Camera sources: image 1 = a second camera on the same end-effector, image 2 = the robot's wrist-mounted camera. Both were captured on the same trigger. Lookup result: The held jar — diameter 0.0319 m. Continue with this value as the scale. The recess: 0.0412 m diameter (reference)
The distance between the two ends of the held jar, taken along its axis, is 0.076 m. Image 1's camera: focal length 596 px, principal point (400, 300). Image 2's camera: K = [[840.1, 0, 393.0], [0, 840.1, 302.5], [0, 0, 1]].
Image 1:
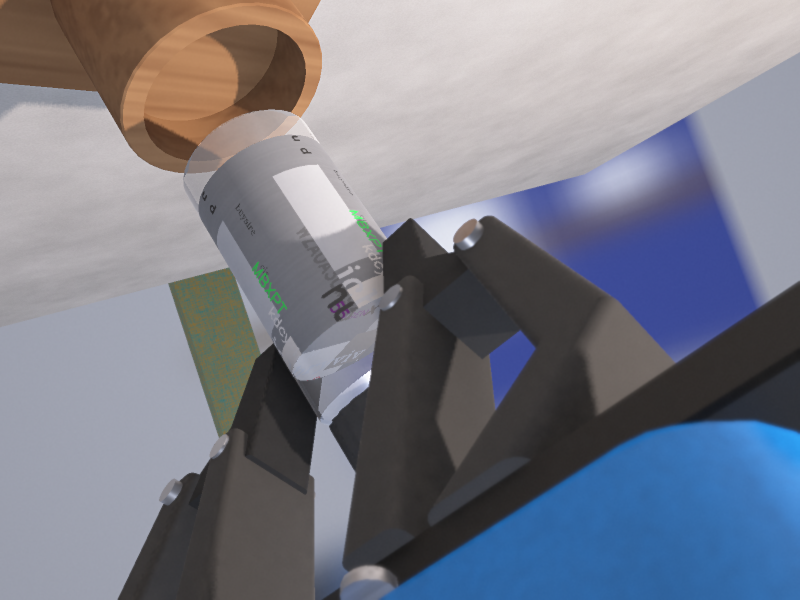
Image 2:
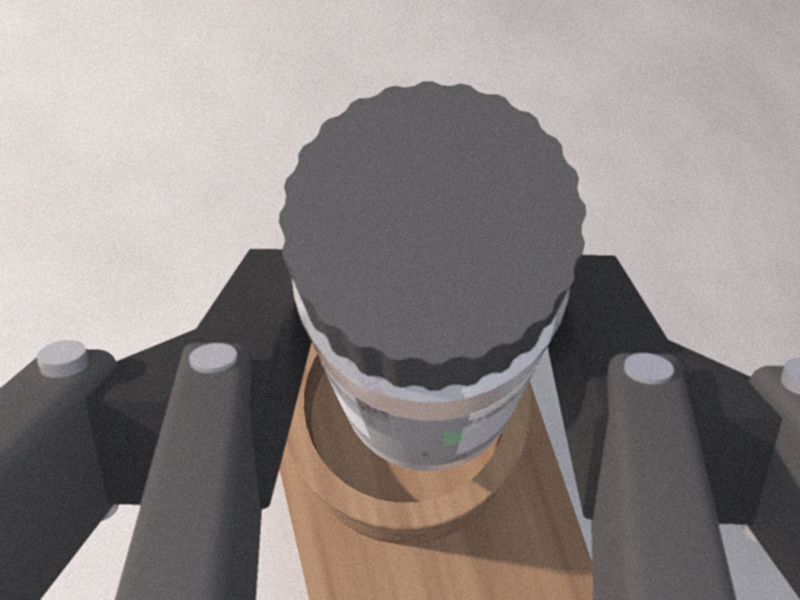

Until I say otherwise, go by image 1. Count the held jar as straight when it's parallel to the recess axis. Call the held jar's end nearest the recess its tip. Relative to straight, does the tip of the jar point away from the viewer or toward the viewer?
away

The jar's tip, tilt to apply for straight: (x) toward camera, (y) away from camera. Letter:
x

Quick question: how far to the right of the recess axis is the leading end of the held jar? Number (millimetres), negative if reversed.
-4.3

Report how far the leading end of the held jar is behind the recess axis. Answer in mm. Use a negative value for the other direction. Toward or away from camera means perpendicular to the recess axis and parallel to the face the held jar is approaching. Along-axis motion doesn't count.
0.9

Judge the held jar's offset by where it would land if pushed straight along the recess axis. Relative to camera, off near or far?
Far

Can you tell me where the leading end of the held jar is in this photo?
(246, 157)

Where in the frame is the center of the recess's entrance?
(230, 99)

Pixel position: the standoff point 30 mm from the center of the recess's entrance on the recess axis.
(292, 194)

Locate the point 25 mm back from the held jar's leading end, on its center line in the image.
(298, 238)

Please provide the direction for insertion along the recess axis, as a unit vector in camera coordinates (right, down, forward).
[-0.54, -0.80, 0.26]

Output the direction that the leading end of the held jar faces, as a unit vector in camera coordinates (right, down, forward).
[-0.54, -0.79, 0.30]

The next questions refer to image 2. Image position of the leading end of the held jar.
(428, 385)

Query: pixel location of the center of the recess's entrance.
(405, 399)

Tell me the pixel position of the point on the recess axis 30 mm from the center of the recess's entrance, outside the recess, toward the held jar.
(404, 356)

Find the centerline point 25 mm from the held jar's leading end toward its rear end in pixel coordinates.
(428, 350)

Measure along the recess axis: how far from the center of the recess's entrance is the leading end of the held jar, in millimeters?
15.1 mm

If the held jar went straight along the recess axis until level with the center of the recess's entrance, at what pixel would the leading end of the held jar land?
(426, 404)

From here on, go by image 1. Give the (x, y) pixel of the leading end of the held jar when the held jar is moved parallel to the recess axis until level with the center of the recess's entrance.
(216, 111)
